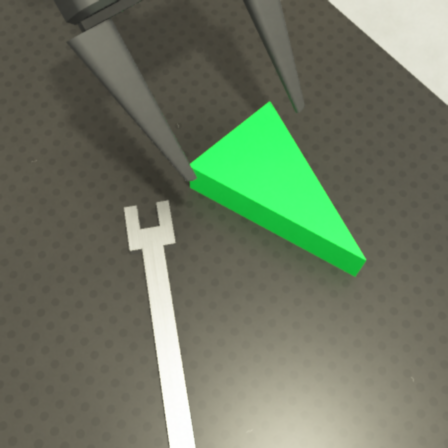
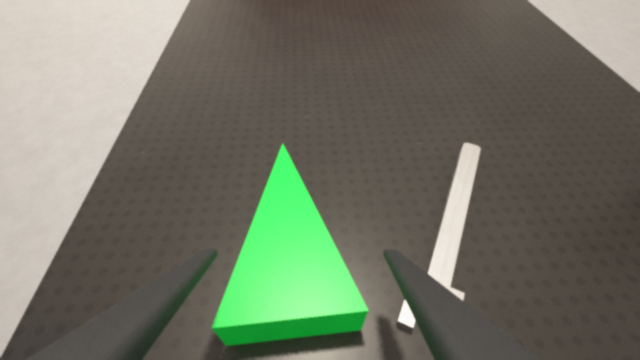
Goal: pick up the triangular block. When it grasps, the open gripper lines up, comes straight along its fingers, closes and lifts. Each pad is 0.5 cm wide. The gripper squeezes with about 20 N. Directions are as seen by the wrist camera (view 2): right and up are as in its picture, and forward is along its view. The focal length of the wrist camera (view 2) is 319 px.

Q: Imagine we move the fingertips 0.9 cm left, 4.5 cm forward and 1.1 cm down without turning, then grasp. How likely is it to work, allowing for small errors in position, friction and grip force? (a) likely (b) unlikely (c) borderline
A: c
